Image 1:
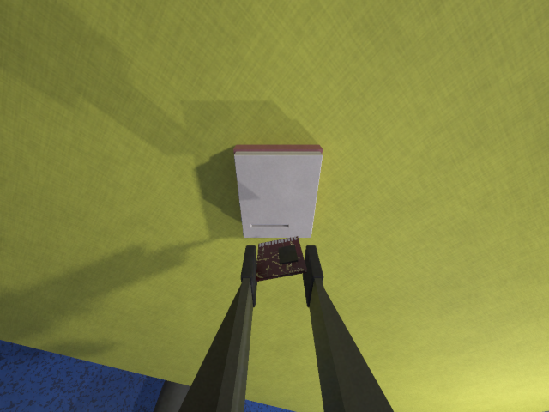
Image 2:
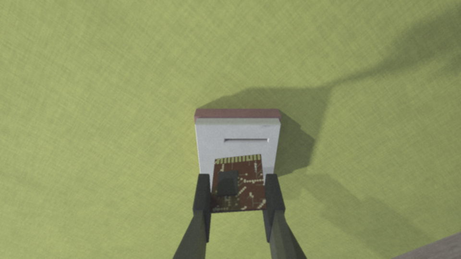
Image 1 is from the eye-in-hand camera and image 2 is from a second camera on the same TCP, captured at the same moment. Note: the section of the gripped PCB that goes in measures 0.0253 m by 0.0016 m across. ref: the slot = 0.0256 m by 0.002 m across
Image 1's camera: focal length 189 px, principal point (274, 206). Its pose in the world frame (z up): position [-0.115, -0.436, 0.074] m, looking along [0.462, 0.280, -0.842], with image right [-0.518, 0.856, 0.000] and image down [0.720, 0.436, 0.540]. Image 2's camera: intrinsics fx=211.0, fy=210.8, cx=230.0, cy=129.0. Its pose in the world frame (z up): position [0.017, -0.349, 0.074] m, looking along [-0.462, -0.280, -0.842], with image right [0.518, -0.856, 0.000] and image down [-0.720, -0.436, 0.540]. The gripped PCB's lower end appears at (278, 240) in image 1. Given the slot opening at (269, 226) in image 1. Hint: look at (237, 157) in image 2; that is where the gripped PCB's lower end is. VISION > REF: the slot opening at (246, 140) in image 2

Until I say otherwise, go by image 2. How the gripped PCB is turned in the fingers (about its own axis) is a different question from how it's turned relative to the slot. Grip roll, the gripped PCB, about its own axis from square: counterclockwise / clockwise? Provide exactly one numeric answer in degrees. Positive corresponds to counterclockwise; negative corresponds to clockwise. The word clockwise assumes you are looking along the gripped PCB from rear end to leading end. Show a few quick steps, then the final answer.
Across its leading end, its midline runs from (215, 159) to (261, 154)
Square in the fingers, that would run from (214, 156) to (261, 157)
So it's rolled about 11° counterclockwise
So: 11

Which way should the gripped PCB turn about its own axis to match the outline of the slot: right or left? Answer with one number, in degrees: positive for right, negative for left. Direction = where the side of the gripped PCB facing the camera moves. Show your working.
Across its leading end, its midline runs from (215, 159) to (261, 154)
Matched to the slot, that would run from (214, 156) to (261, 157)
So it's rolled about 11° left
So: 11

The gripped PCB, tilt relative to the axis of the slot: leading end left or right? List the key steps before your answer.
Leading end at (237, 157)
30 mm back along its center line: (237, 209)
If it were straight, that would be at (239, 203)
The difference has a component of 3.3 px left
At about 2.32 px/mm, that's 3.3 / 2.32 = 1.4 mm
Its rear end leans asin(1.4 / 30) = 3° that way, so its leading end points right
So: right

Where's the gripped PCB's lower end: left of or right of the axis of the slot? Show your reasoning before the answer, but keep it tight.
Leading end at (237, 157), slot at (246, 140)
Gap along the axis ≈ 14.8 mm
Pushed straight in, it lands at (237, 141)
Its miss has a component of 9.4 px left
Scale that way ≈ 1.66 px/mm
Offset = 9.4 / 1.66 = 5.7 mm
So: left

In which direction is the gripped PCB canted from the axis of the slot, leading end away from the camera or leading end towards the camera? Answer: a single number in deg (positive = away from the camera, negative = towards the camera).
-10

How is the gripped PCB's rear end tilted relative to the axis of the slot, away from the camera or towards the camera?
away
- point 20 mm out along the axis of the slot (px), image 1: (269, 247)
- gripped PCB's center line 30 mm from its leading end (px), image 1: (281, 275)
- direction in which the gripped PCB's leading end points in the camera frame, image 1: [-0.03, -0.39, 0.92]
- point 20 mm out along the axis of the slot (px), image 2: (248, 162)
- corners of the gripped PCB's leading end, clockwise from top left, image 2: (214, 158), (260, 153), (261, 155), (215, 160)
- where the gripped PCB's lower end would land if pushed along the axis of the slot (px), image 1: (277, 225)
